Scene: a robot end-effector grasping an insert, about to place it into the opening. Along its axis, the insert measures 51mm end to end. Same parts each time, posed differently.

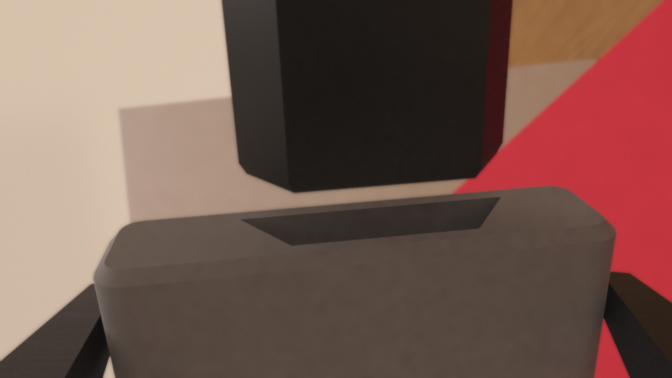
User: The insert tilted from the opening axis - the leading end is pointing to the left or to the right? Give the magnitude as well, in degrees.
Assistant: 0°
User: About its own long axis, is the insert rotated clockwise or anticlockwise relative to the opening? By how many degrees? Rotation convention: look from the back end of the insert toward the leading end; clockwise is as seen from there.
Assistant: 0°
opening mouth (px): [379, 221]
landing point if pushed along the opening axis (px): [380, 221]

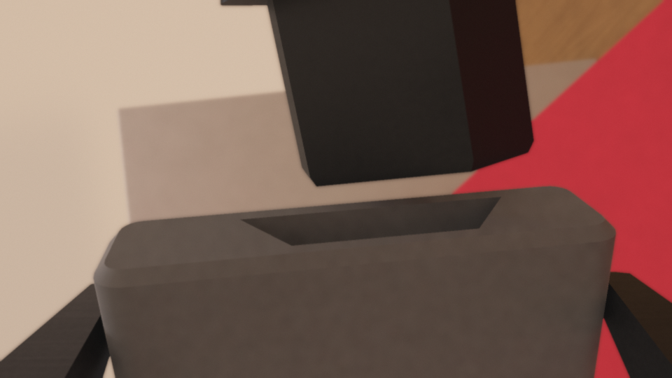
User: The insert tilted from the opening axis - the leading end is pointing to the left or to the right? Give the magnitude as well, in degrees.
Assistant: 10° right
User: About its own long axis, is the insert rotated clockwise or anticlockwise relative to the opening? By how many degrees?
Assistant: 32° clockwise
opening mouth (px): [379, 221]
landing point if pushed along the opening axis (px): [398, 199]

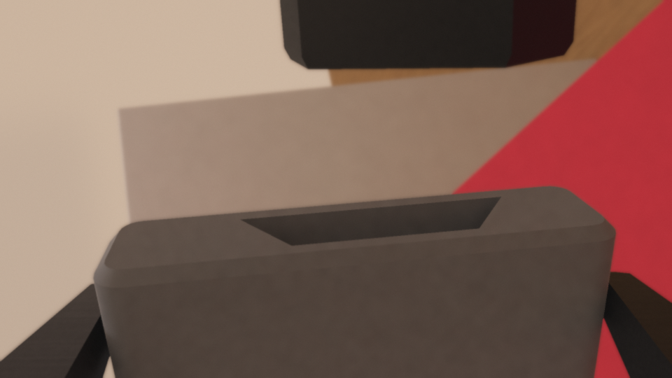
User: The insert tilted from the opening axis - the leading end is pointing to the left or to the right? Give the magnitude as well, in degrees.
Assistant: 1° right
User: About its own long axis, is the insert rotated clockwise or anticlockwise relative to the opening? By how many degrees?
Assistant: 26° clockwise
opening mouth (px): [379, 221]
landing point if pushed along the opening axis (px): [408, 223]

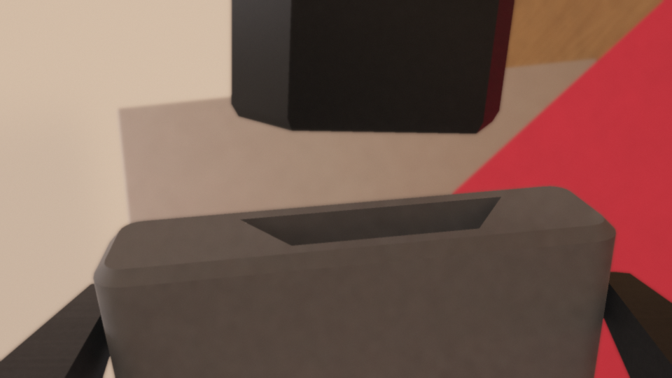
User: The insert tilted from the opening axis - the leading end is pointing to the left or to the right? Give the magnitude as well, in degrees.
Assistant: 5° left
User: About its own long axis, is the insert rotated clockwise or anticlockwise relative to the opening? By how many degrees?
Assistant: 3° anticlockwise
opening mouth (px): [379, 221]
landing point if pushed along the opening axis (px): [379, 221]
